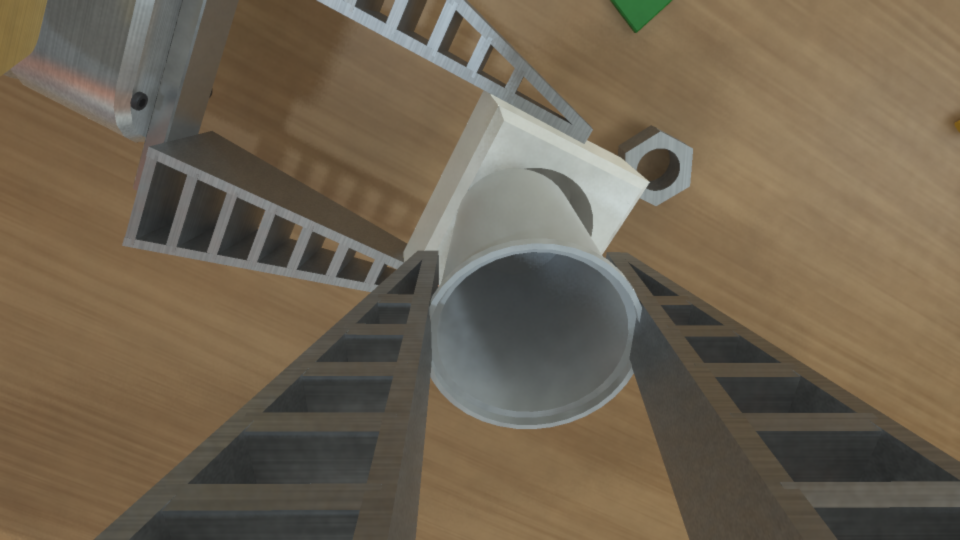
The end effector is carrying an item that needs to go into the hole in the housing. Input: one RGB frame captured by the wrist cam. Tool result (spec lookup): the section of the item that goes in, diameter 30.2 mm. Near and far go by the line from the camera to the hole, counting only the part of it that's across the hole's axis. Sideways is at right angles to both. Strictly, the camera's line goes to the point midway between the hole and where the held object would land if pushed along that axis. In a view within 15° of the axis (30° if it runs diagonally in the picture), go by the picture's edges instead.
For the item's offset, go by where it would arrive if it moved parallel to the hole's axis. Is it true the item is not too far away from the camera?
Yes
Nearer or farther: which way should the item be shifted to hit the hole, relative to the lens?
Farther
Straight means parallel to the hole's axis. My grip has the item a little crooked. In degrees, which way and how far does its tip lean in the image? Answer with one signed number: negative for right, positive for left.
-6°
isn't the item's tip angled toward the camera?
no
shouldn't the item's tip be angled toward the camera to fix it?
yes
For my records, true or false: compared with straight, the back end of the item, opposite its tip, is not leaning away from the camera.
True
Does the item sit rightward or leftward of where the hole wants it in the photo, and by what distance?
Leftward, 2.5 mm
